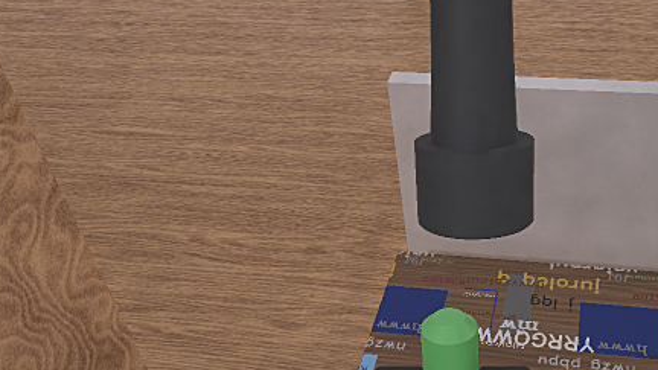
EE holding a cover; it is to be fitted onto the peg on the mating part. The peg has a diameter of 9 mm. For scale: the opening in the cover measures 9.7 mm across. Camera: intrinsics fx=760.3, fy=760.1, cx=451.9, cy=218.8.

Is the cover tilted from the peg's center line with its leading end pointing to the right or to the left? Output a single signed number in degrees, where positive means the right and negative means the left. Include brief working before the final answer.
Leading end at (475, 219)
20 mm back along its center line: (472, 85)
If it were straight, that would be at (473, 90)
The difference has a component of 0.4 px to the left
At about 7.22 px/mm, that's 0.4 / 7.22 = 0.1 mm
Its back end leans asin(0.1 / 20) = 0° that way
Answer: 0
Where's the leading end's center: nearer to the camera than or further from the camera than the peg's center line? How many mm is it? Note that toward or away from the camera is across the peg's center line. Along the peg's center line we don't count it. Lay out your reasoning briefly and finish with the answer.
Leading end at (475, 219), peg at (448, 317)
Gap along the axis ≈ 15.5 mm
Pushed straight on, it lands at (477, 305)
Its miss has a component of 10.7 px further from the camera
Scale that way ≈ 3.68 px/mm
Offset = 10.7 / 3.68 = 2.9 mm
Answer: Further, 2.9 mm
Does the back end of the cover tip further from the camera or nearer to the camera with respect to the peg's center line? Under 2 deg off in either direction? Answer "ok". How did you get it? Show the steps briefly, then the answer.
If it were straight, the cover would be seen about 62° from end-on
It's seen about 71° from end-on
Its back end leans 71 - 62 = 9° further from the camera, so its leading end points nearer to the camera
Answer: Further
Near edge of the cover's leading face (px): (477, 240)
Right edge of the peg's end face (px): (465, 316)
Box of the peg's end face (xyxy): [432, 307, 465, 326]
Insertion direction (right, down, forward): [0.03, 0.88, 0.47]
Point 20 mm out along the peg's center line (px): (444, 202)
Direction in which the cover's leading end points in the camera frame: [0.03, 0.94, 0.33]
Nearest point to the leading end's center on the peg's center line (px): (445, 229)
